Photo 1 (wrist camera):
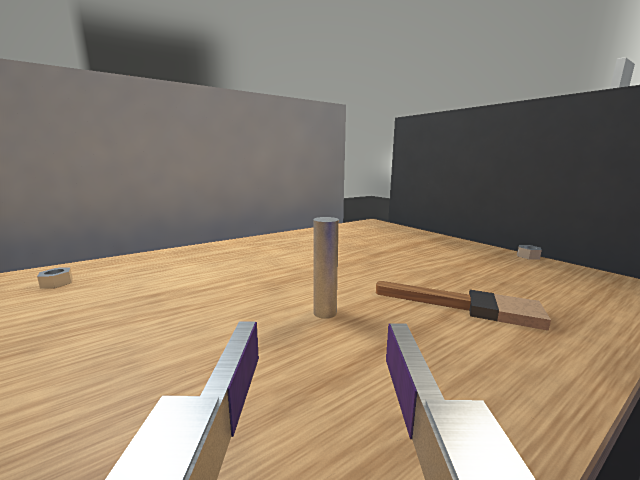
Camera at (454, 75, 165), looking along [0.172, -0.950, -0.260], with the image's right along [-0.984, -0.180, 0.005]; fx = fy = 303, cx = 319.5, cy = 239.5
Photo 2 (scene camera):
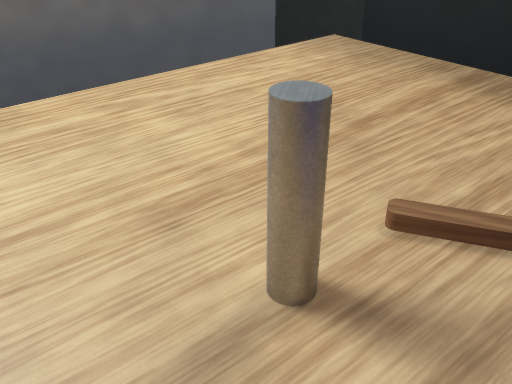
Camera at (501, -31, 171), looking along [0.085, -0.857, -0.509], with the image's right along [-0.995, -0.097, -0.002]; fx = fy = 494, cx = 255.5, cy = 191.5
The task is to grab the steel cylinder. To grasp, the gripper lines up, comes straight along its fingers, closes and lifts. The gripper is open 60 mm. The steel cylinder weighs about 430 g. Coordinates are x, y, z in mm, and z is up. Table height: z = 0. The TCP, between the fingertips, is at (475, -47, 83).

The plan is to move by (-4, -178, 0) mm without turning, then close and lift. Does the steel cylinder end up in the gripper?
No

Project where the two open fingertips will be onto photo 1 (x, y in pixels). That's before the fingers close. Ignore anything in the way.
(326, 241) and (385, 241)

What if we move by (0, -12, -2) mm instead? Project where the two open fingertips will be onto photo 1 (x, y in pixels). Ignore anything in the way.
(266, 330) and (386, 332)

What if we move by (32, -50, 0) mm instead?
(240, 290) and (333, 291)

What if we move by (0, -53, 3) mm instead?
(289, 288) and (384, 289)

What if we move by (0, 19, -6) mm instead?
(241, 378) and (387, 380)
